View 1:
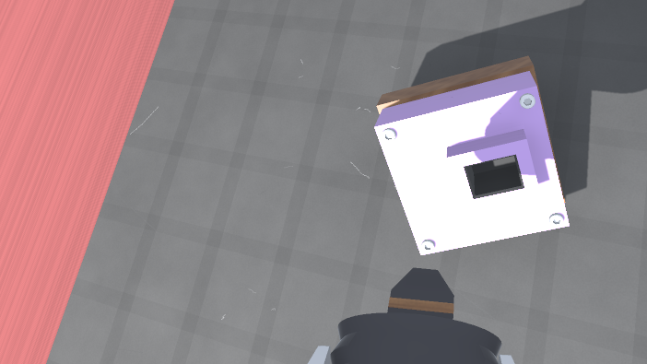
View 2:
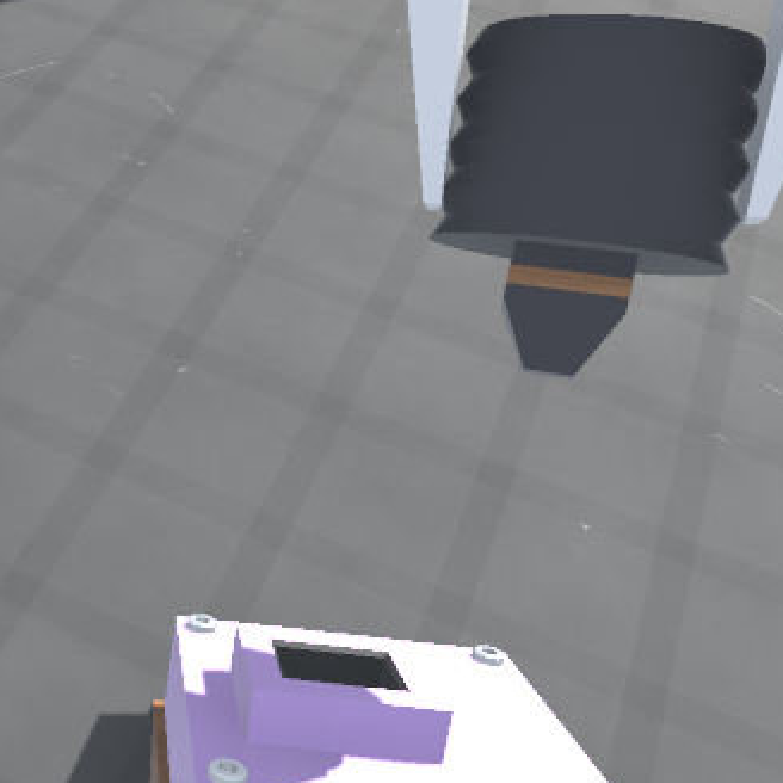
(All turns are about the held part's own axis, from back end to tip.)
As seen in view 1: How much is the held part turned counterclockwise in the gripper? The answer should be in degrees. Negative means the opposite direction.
1
